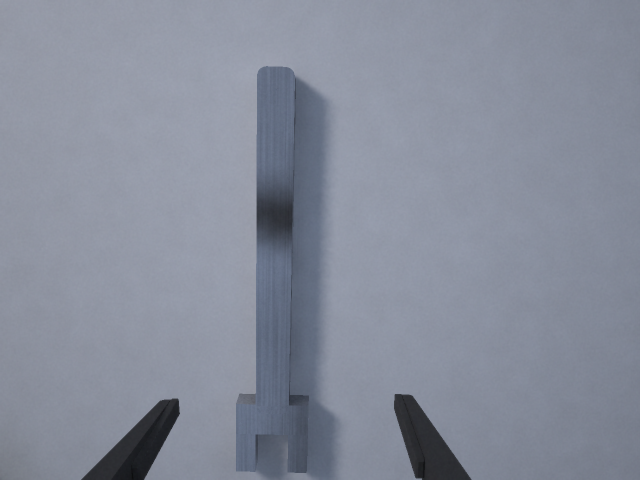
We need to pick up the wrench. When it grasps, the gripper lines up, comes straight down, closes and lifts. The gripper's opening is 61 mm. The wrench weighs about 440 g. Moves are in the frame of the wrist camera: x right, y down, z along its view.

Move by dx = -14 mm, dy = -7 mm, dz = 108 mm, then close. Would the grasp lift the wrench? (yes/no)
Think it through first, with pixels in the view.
Open fingertips: (218, 314) and (332, 312)
Their height above the table: 20 mm
Way in: clear.
Between the pads: nothing. They close 9 mm short of it.
Answer: no
